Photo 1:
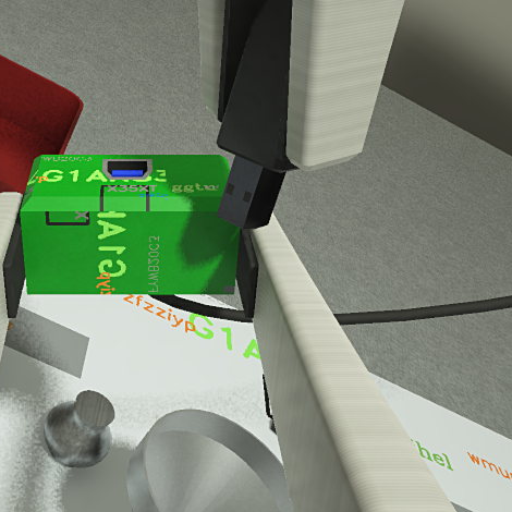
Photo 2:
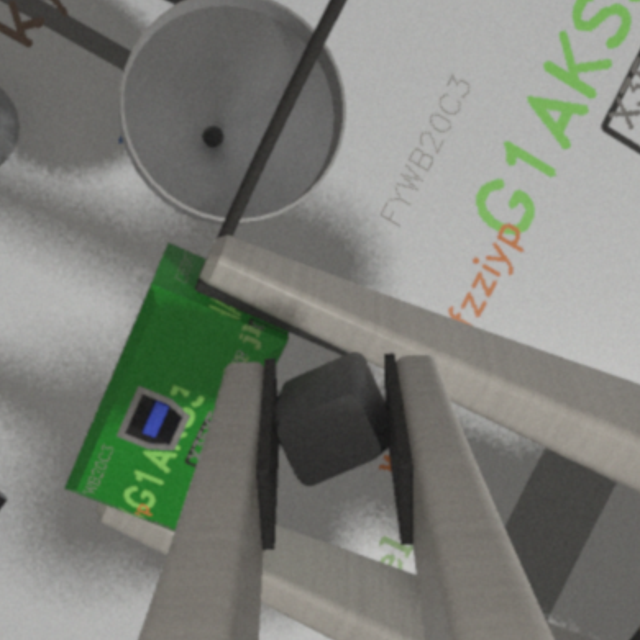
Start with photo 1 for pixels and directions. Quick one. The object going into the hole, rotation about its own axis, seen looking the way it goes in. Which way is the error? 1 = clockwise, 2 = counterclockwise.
1

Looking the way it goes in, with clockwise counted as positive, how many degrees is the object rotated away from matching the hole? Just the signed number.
+40

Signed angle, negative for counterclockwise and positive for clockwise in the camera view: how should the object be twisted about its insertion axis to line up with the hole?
-40°

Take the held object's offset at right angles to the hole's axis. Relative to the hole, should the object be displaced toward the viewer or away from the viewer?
Away from the viewer

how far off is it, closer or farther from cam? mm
closer, 22 mm

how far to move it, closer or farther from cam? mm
farther, 22 mm

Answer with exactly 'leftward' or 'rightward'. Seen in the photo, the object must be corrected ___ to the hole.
leftward

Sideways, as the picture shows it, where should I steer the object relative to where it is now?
Further left

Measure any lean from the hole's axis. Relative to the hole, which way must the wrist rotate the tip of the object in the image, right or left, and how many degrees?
Right, 13 degrees

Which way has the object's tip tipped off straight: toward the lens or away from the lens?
Toward the lens, by 10°.

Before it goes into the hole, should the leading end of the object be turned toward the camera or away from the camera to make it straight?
away

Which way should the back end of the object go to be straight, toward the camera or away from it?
Toward the camera, by 10°.
